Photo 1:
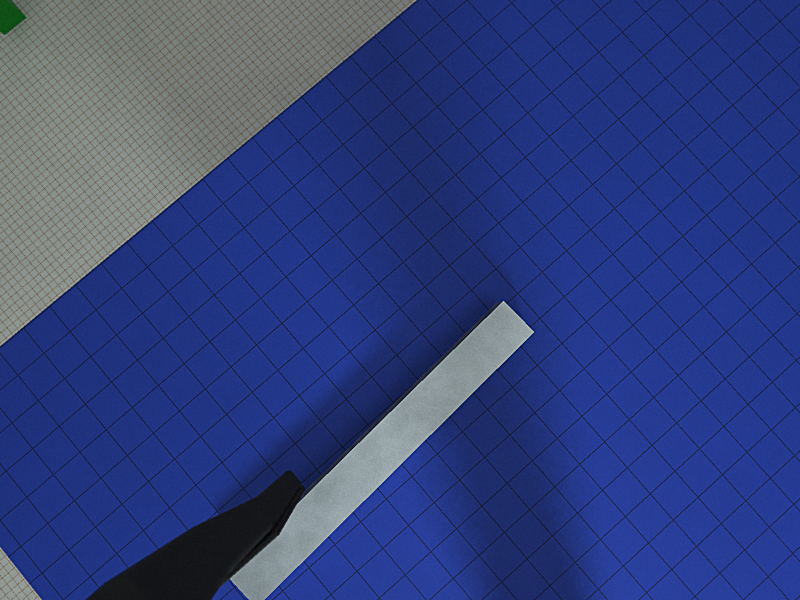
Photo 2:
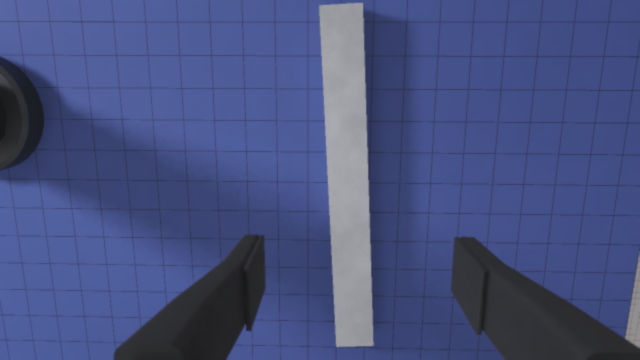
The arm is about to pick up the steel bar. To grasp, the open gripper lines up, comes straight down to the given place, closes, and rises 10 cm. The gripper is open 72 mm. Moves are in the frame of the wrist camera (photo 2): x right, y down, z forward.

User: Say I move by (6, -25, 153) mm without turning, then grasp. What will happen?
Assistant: It's held firmly, and lifts cleanly.

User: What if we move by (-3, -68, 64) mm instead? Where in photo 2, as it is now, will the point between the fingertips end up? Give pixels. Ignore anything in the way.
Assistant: (342, 112)

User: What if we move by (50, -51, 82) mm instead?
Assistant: (431, 146)
